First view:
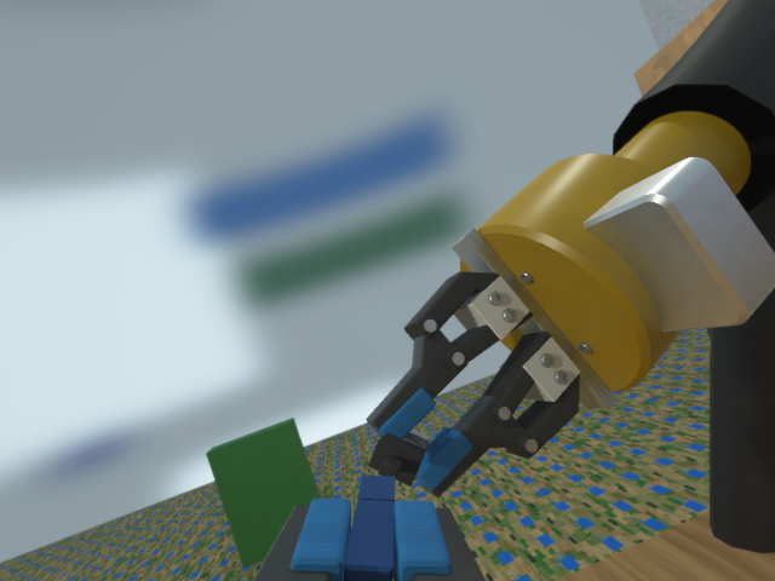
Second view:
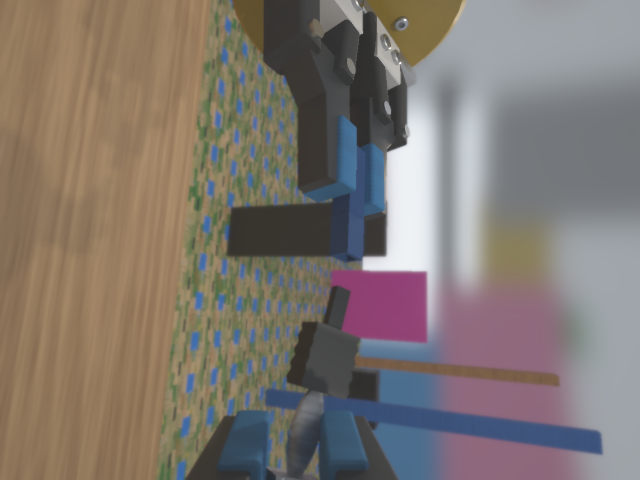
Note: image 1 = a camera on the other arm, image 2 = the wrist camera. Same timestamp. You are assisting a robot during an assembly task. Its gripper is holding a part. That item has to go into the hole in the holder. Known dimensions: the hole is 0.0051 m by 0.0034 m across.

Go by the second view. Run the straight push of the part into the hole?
No. Tilt the part's tail end 11.3° to the right and 3.2° further from the camera, pivoting on its tip. Turn it 19.9° clockwise, as seen from its tail end. Shift the part 0.9 mm to the right and 1.5 mm further from the camera. Then guide it straight in.
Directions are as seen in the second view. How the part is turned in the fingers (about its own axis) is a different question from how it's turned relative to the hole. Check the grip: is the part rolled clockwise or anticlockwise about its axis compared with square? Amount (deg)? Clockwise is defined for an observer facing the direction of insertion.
28.6° clockwise
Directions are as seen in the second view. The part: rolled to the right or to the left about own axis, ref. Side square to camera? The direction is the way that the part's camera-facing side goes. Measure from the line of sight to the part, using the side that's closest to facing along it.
right
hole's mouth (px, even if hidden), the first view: (378, 488)
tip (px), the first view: (387, 472)
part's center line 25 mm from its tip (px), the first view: (401, 452)
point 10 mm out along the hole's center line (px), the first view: (380, 471)
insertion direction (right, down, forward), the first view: [-0.03, 0.00, -1.00]
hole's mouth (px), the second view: (346, 257)
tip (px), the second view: (341, 288)
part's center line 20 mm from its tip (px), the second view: (321, 366)
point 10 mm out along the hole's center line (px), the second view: (344, 293)
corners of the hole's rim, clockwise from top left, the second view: (335, 256), (346, 254), (356, 259), (346, 261)
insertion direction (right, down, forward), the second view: [0.07, -0.94, 0.32]
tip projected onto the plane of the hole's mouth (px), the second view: (343, 256)
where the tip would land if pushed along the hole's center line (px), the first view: (386, 488)
